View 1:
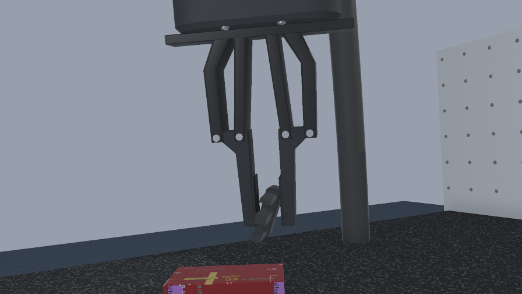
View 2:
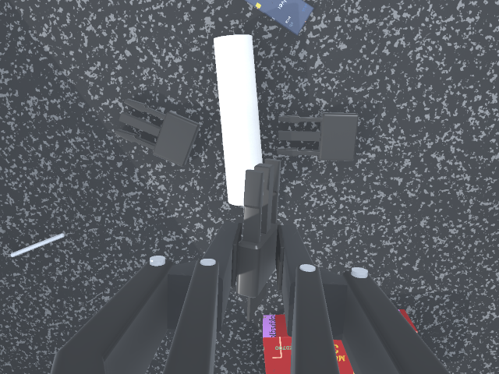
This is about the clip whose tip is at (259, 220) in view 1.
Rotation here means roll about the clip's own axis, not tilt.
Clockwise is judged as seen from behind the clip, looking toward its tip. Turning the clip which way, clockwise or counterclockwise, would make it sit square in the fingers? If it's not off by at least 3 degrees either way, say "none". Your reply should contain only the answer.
clockwise
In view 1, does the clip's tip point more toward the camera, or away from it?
toward
